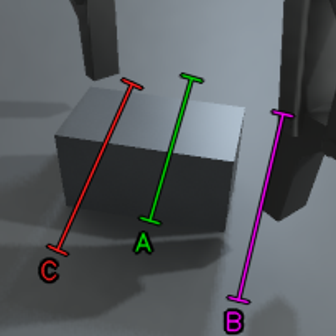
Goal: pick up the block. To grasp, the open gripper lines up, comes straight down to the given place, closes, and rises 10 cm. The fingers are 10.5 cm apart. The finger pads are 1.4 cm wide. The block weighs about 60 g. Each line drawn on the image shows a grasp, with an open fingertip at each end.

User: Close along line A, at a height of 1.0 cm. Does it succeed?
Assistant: Yes.
